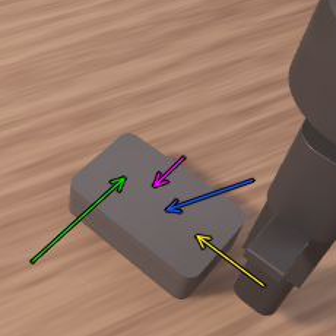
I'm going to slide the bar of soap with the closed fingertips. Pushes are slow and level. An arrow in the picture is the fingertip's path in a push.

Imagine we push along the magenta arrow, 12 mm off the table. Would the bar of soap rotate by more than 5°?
Yes
